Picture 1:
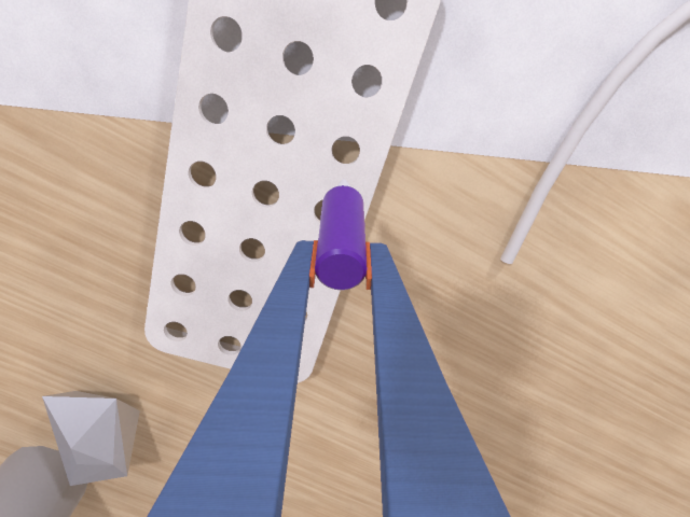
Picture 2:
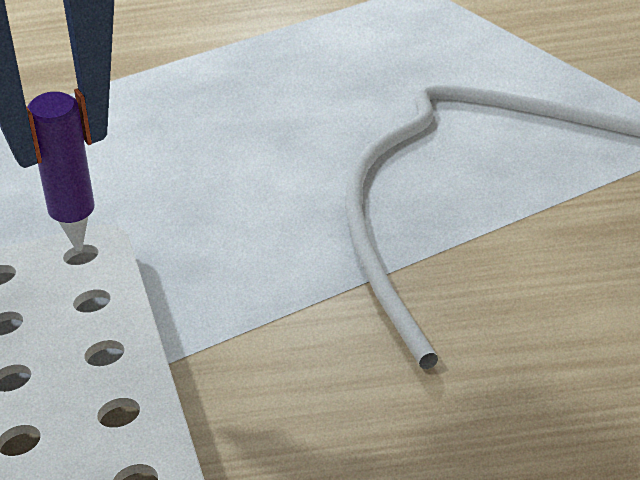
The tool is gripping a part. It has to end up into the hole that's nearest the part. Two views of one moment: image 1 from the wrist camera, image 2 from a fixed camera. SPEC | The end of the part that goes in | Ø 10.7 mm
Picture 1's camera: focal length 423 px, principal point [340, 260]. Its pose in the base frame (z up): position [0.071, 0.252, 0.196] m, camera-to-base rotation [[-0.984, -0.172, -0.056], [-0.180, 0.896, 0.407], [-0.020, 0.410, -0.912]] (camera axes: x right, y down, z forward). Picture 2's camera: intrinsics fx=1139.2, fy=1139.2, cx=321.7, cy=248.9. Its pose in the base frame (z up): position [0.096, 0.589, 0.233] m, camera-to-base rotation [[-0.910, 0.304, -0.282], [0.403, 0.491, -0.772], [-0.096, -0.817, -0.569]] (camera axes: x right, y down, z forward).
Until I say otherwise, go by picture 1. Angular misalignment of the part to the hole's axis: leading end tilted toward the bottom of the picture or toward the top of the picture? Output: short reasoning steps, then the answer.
Leading end at [343, 181]
50 mm back along its center line: [341, 260]
If it were straight, that would be at [341, 227]
The difference has a component of 34.8 px toward the bottom of the picture
At about 3.46 px/mm, that's 34.8 / 3.46 = 10.1 mm
Its tail end leans asin(10.1 / 50) = 12° that way, so its leading end points toward the top of the picture
Answer: Up

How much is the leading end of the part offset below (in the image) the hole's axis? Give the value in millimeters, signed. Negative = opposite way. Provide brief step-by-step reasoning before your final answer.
Leading end at [343, 181], hole at [345, 150]
Gap along the axis ≈ 44.3 mm
Pushed straight in, it lands at [345, 159]
Its miss has a component of 8.1 px toward the bottom of the picture
Scale that way ≈ 2.19 px/mm
Offset = 8.1 / 2.19 = 3.7 mm
Answer: 3.7
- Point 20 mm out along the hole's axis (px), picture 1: [345, 159]
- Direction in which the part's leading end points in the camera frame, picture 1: [0.02, -0.58, 0.81]
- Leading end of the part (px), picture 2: [79, 248]
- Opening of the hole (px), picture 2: [104, 353]
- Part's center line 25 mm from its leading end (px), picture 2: [67, 187]
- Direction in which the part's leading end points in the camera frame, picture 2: [-0.02, 0.71, 0.70]
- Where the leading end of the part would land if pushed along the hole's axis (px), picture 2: [108, 358]

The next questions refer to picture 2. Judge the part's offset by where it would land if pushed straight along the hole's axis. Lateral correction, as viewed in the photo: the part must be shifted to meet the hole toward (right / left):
Left

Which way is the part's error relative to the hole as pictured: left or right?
Right
